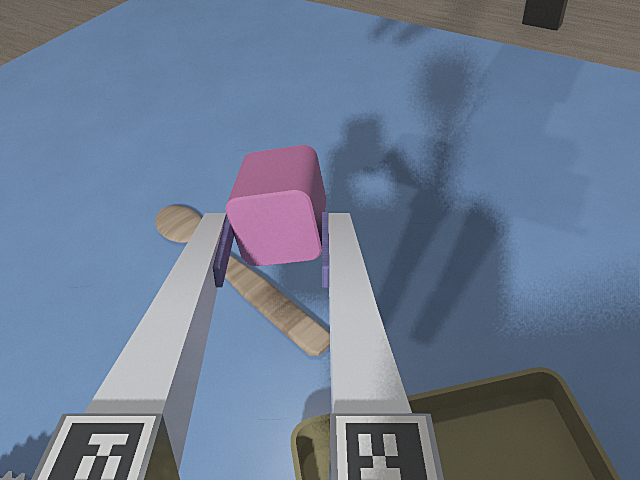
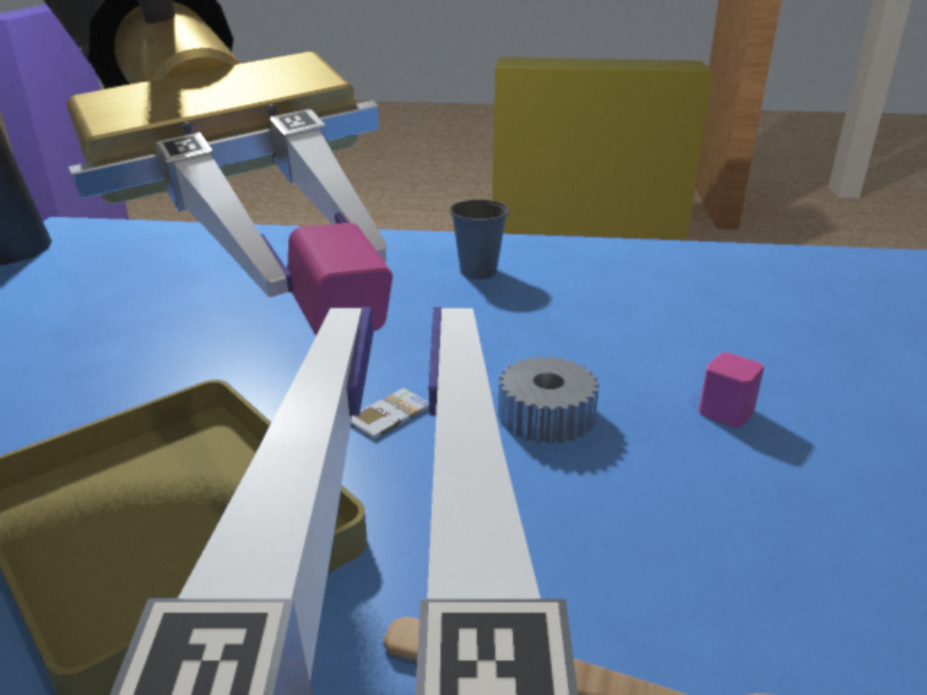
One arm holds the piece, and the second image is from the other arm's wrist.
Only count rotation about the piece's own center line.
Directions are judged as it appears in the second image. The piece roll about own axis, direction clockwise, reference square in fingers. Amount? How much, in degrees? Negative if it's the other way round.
11
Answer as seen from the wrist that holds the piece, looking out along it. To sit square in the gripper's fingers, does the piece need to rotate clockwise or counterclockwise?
Clockwise
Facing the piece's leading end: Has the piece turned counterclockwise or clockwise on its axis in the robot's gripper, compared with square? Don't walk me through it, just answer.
Clockwise
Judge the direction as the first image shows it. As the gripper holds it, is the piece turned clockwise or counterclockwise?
Counterclockwise
